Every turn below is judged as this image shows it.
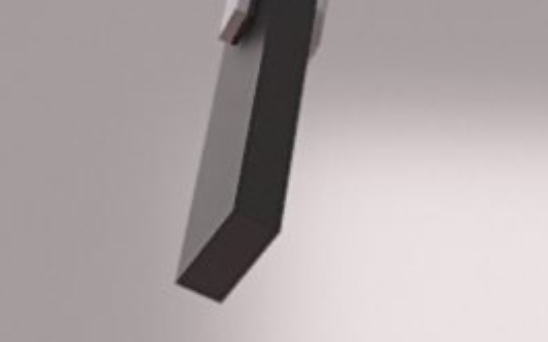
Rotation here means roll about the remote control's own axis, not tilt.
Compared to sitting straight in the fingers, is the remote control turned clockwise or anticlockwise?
clockwise
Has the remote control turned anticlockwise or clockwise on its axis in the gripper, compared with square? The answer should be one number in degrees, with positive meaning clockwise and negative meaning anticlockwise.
6
